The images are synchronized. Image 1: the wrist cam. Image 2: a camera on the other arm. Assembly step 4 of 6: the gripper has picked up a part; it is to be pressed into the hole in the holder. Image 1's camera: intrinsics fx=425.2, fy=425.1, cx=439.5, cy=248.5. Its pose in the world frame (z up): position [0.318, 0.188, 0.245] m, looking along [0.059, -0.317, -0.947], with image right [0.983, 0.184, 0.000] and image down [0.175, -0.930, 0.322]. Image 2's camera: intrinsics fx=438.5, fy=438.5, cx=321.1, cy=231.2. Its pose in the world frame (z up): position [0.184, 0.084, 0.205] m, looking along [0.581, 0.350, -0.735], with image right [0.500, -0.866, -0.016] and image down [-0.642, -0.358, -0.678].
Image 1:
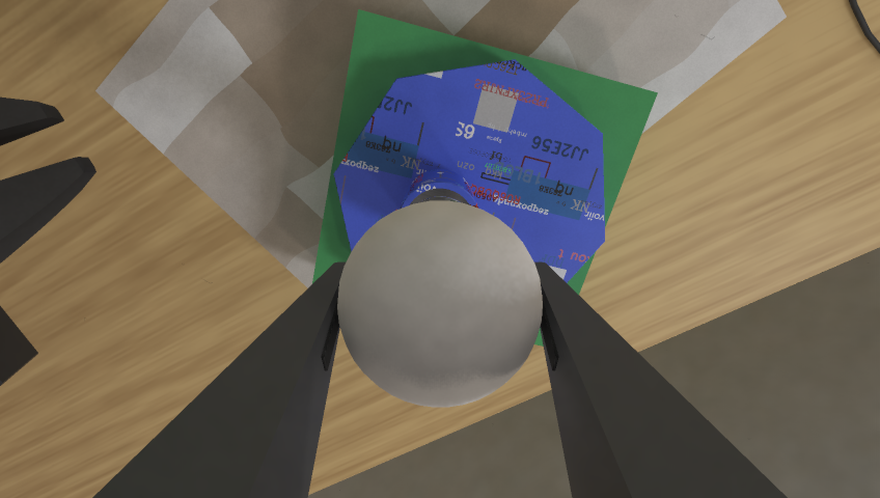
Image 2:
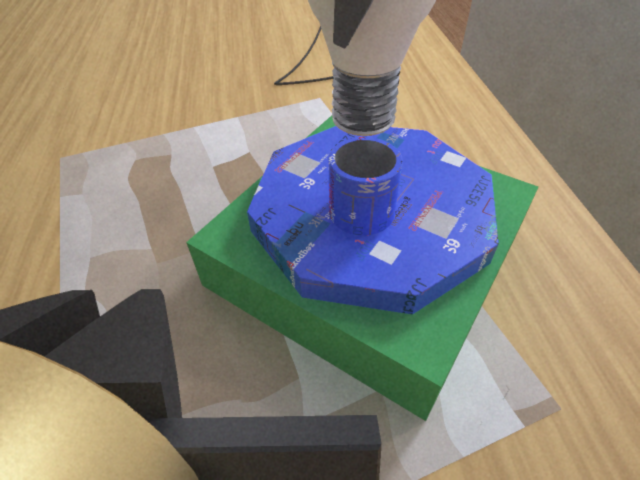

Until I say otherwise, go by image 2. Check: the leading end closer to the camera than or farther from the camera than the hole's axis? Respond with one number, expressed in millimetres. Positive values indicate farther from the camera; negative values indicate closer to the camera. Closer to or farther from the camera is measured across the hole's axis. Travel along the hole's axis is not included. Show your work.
Image 2: leading end at [363, 119], hole at [365, 158]
Image 1: leading end at [440, 231], hole at [439, 222]
Let g be the gap along the axis, d the offset away from image 2's camera, and s the offset to the right in image 2
s ≈ -2.0 mm
In image 2 it looks 15.5 mm out along the axis: 0.79 g + 0.61 d = 15.5
In image 1 it looks 0.2 mm across the axis (right is positive): 0.97 d + 0.23 s = 0.2
Solving: g = 19.1 mm, d = 0.7 mm
Answer: 0.7

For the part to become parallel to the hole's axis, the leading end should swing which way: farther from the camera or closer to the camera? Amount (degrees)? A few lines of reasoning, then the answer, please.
If it were straight, the part would be seen about 57° from end-on
It's seen about 57° from end-on
Its back end leans 57 - 57 = 0°
Answer: 0°

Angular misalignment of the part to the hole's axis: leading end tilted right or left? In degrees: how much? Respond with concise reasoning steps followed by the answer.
Leading end at [363, 119]
30 mm back along its center line: [367, 46]
If it were straight, that would be at [367, 46]
The difference has a component of 0.0 px left
At about 2.81 px/mm, that's 0.0 / 2.81 = 0.0 mm
Its back end leans asin(0.0 / 30) = 0° that way
Answer: 0°
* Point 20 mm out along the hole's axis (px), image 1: [439, 238]
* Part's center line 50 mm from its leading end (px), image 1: [440, 292]
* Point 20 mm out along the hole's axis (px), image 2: [368, 118]
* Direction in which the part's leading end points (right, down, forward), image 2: [0.02, 0.68, 0.73]
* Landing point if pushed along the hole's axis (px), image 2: [360, 156]
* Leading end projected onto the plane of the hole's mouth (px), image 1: [440, 217]

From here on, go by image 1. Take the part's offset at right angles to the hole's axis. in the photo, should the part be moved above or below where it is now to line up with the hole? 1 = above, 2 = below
2
